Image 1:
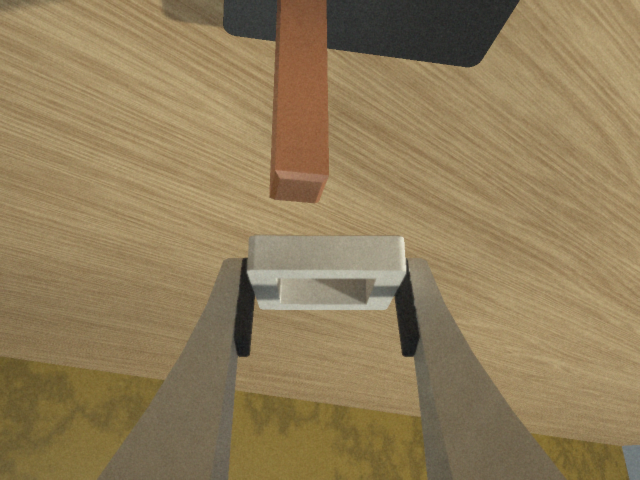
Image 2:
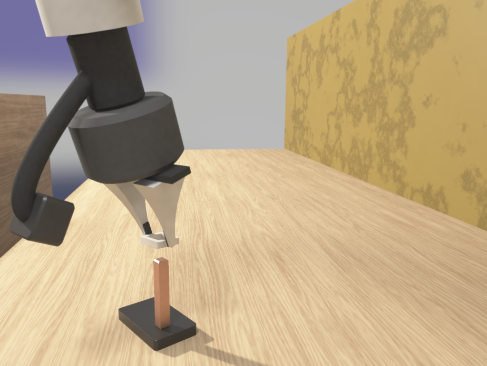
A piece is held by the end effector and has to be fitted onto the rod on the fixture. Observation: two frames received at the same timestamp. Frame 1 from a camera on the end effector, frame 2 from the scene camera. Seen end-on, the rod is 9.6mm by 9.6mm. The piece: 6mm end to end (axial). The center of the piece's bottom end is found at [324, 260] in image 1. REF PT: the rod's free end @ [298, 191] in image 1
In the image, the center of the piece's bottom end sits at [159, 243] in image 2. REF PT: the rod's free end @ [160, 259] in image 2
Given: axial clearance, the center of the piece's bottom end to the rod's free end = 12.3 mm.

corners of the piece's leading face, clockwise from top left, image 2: [139, 242], [161, 238], [179, 243], [157, 249]
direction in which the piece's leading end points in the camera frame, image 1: [0.00, -0.93, 0.37]
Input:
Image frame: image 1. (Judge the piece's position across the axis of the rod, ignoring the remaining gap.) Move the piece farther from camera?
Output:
No
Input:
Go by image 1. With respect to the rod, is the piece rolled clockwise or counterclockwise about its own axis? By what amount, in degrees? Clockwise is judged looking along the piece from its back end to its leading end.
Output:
counterclockwise, 10 deg
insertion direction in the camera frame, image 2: [-0.01, 0.98, 0.18]
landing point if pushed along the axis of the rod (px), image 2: [160, 256]
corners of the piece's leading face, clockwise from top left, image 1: [248, 233], [405, 234], [384, 281], [261, 280]
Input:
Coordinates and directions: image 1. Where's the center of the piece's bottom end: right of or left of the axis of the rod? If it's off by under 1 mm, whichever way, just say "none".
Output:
right
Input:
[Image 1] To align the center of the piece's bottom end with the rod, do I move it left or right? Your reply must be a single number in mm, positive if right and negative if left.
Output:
-4.8
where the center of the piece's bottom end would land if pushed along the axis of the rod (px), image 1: [324, 199]
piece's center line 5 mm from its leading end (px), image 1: [324, 287]
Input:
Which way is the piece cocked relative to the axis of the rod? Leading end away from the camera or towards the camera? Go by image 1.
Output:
towards
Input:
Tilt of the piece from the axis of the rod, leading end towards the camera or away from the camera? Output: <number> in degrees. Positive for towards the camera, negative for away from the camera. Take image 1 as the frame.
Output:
4
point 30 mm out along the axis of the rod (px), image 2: [159, 225]
